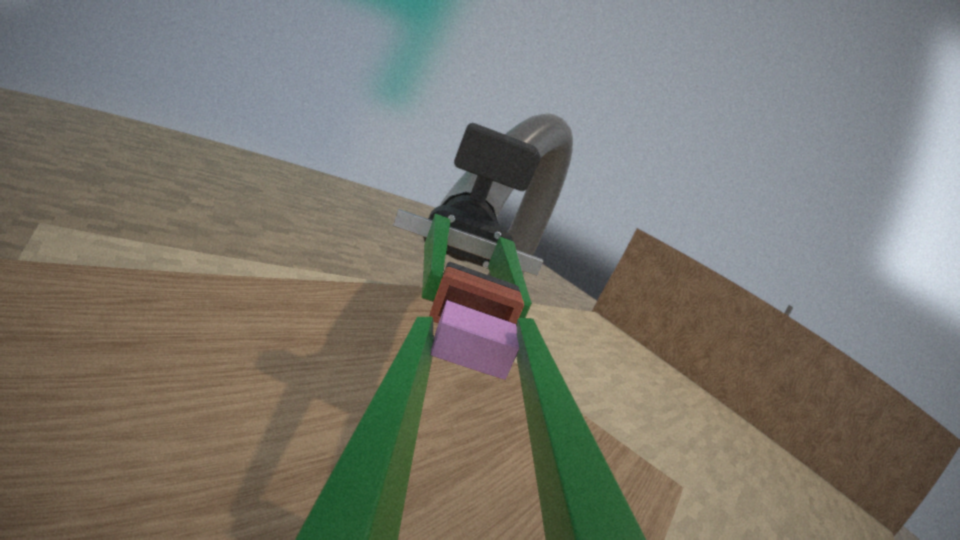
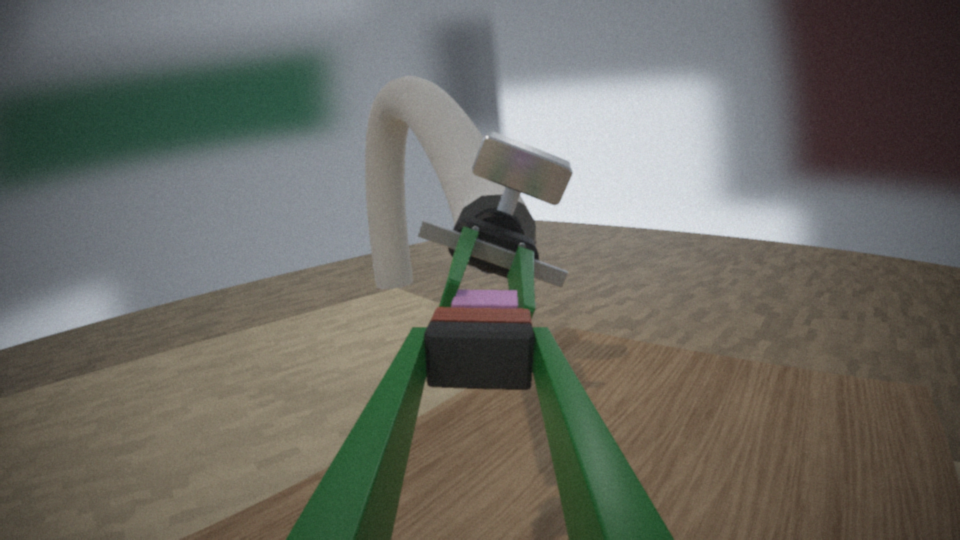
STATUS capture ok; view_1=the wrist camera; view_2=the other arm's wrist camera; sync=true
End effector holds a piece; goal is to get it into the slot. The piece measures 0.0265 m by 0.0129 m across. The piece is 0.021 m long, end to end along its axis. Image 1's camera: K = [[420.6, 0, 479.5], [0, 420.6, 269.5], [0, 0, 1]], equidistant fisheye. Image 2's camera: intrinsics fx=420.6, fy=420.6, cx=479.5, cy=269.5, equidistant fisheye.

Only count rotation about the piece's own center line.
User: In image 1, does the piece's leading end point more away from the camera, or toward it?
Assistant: Away
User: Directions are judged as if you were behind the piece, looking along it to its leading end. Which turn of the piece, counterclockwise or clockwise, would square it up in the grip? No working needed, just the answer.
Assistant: Counterclockwise
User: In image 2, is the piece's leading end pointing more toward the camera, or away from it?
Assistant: Toward
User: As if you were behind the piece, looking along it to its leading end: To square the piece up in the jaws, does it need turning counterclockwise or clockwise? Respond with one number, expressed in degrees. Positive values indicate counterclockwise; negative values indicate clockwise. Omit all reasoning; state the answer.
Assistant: 19
